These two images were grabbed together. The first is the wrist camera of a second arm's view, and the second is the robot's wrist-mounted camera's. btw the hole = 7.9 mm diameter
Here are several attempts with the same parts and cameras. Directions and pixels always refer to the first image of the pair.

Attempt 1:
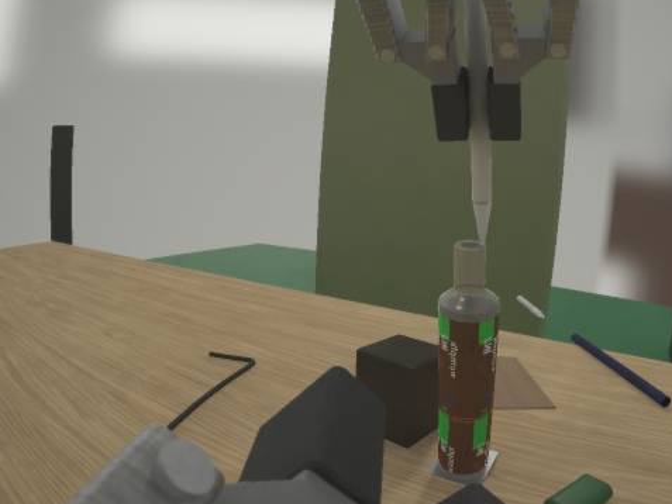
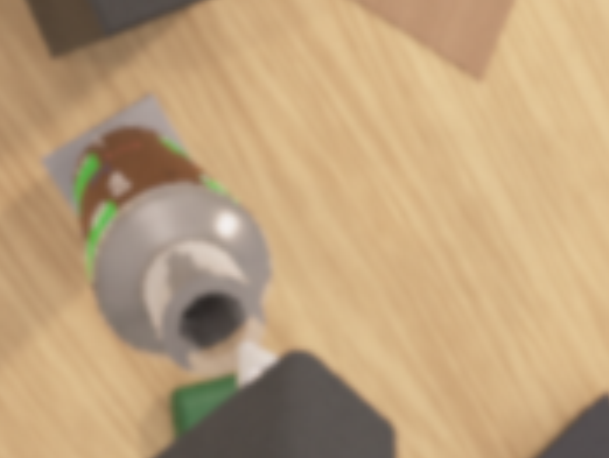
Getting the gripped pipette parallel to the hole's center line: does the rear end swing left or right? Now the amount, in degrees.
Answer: 2° right
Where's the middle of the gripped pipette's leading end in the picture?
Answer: (482, 244)
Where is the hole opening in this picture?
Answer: (470, 245)
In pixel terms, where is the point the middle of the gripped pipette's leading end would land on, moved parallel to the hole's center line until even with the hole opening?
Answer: (482, 245)

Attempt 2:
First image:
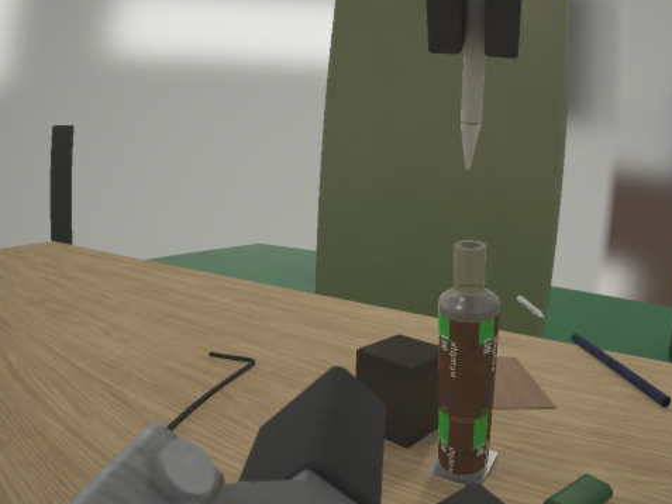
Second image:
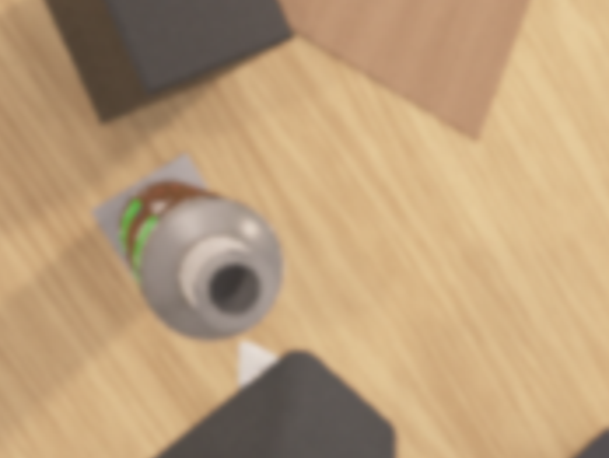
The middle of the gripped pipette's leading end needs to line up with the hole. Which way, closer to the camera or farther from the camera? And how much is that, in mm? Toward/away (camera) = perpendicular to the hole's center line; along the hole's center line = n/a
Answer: 4.0 mm farther
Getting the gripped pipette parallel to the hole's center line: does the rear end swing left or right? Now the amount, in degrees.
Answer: 4° left
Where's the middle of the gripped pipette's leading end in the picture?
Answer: (467, 169)
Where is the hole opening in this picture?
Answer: (470, 245)
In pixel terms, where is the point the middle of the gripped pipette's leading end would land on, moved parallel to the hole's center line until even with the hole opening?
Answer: (467, 248)

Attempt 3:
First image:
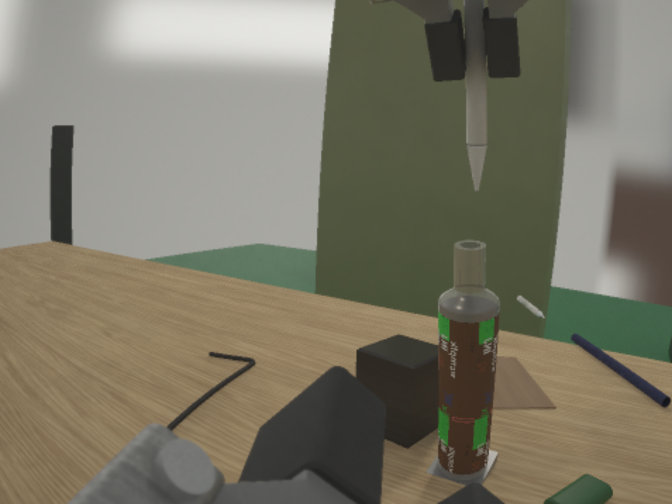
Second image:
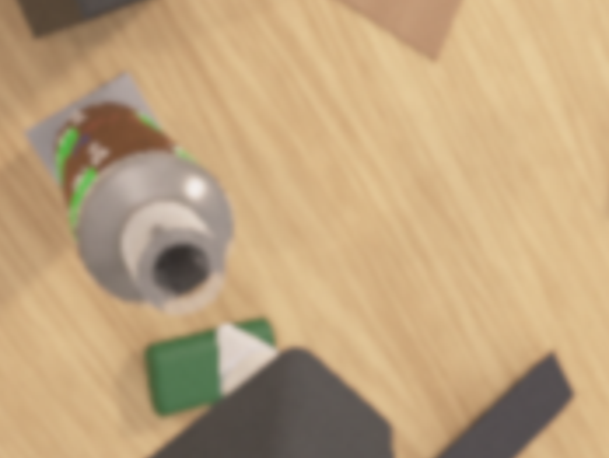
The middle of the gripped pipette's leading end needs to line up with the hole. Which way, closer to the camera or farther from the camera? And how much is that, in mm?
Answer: 0.2 mm farther
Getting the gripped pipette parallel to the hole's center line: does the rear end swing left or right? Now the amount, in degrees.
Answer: 0°
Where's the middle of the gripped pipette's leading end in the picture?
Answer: (476, 190)
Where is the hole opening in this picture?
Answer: (470, 245)
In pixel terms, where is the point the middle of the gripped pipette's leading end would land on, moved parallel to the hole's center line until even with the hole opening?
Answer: (476, 245)

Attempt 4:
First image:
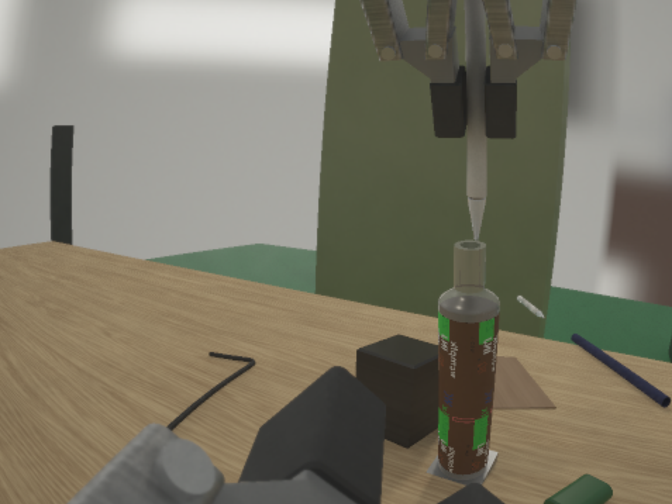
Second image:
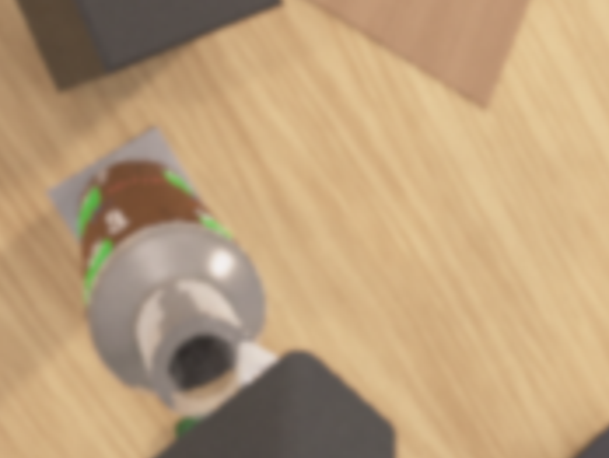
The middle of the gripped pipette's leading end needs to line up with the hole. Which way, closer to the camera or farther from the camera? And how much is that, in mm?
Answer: 4.7 mm closer
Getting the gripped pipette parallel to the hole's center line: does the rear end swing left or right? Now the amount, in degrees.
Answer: 0°
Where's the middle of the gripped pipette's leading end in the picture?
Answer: (476, 239)
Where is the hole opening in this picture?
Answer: (470, 245)
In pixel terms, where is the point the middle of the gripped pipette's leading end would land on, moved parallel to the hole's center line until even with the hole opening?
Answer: (476, 241)

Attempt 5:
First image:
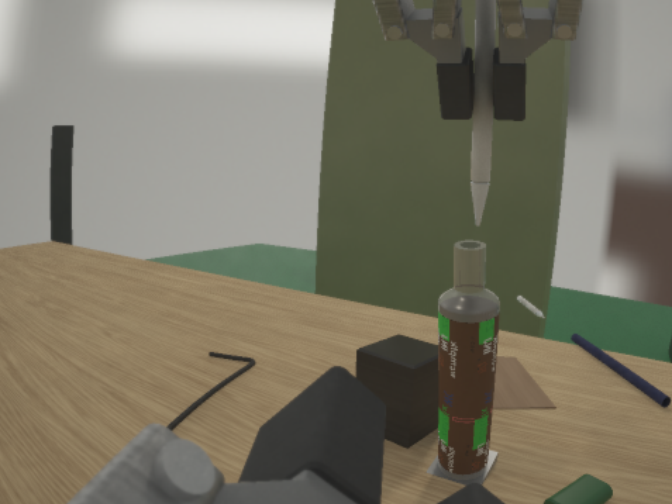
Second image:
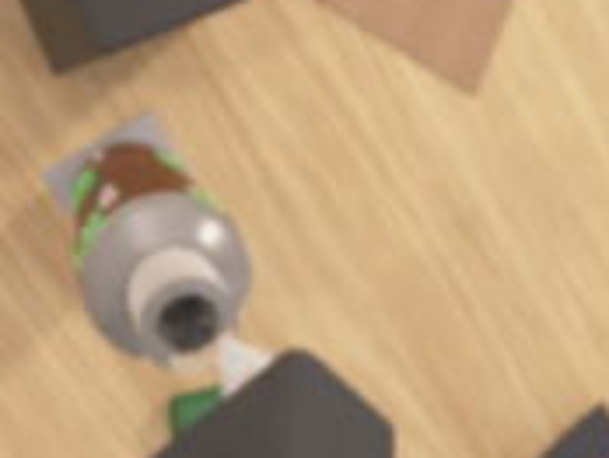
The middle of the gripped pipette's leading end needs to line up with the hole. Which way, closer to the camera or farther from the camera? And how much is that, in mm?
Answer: 1.8 mm closer
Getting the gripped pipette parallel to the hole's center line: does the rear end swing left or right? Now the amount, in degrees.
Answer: 2° left
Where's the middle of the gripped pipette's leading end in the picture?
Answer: (477, 225)
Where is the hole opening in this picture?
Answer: (470, 245)
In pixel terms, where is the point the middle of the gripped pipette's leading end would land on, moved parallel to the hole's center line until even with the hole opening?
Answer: (477, 243)
